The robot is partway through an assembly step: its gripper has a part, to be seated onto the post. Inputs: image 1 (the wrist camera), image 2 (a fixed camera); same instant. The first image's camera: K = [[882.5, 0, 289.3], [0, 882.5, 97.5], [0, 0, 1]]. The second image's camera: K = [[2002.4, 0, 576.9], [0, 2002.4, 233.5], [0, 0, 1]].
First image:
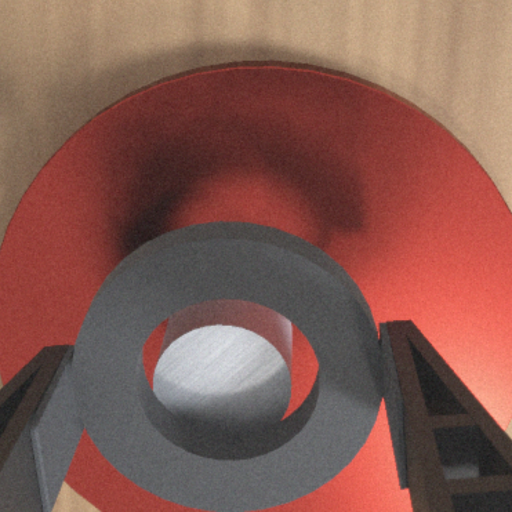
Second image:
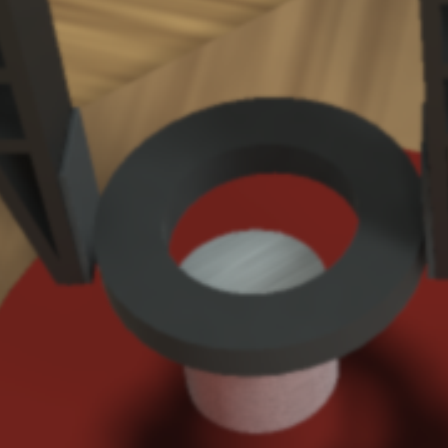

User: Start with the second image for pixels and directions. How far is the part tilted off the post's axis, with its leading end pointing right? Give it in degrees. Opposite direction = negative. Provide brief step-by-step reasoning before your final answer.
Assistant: Leading end at (265, 245)
10 mm back along its center line: (258, 200)
If it were straight, that would be at (258, 199)
The difference has a component of 0.5 px left
At about 7.21 px/mm, that's 0.5 / 7.21 = 0.1 mm
Its tail end leans asin(0.1 / 10) = 1° that way, so its leading end points right
So: 1
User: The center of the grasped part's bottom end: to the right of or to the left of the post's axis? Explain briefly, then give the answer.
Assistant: Leading end at (265, 245), post at (248, 289)
Gap along the axis ≈ 2.0 mm
Pushed straight on, it lands at (267, 254)
Its miss has a component of 23.7 px right
Scale that way ≈ 7.04 px/mm
Offset = 23.7 / 7.04 = 3.4 mm
So: right
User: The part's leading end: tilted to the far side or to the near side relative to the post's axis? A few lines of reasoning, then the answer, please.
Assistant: Leading end at (265, 245)
10 mm back along its center line: (258, 200)
If it were straight, that would be at (258, 199)
The difference has a component of 1.5 px to the near side
At about 5.22 px/mm, that's 1.5 / 5.22 = 0.3 mm
Its tail end leans asin(0.3 / 10) = 2° that way, so its leading end points to the far side
So: far side
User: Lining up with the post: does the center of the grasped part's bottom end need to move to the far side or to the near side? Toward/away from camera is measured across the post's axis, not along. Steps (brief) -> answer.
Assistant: The second image: leading end at (265, 245), post at (248, 289)
The first image: leading end at (230, 358), post at (222, 388)
Let g be the gap along the axis, d the offset away from the second image's camera, and s the offset to the right in the second image
s ≈ 3.4 mm
In the second image it looks 5.8 mm out along the axis: 0.65 g + 0.76 d - 0.01 s = 5.8
In the first image it looks -4.6 mm out along the axis: 0.54 g - 0.77 d - 0.34 s = -4.6
Solving: g = 2.1 mm, d = 5.9 mm
So: near side
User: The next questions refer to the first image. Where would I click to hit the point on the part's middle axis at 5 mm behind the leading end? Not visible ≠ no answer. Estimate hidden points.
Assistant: (228, 376)
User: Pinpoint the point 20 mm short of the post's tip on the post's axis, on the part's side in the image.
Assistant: (211, 468)
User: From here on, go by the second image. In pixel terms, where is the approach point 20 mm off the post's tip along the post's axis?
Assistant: (232, 194)
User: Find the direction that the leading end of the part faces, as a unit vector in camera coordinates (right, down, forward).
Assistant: [-0.01, 0.64, 0.77]
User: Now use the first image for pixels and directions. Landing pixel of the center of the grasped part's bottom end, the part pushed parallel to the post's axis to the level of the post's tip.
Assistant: (231, 351)
